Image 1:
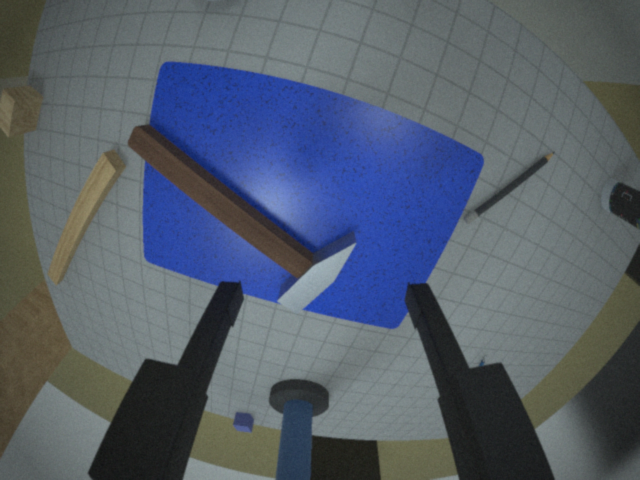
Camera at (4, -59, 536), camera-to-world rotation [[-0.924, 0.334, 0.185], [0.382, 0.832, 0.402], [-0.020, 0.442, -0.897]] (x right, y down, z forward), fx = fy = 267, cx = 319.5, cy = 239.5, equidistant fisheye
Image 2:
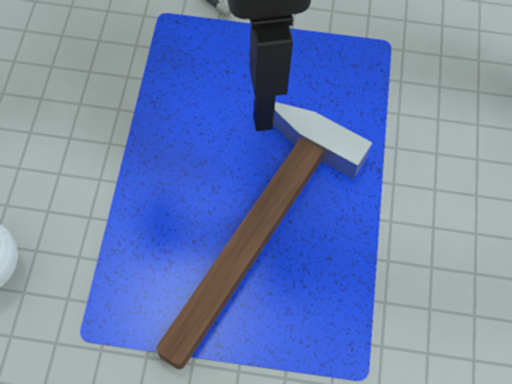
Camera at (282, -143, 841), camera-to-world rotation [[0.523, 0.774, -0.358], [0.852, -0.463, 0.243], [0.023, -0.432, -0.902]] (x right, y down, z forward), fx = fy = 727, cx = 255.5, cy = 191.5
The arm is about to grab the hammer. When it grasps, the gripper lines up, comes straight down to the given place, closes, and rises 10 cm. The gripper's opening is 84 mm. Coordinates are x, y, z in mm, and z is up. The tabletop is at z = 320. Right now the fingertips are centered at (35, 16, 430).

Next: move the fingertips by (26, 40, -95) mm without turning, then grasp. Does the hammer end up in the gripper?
Yes
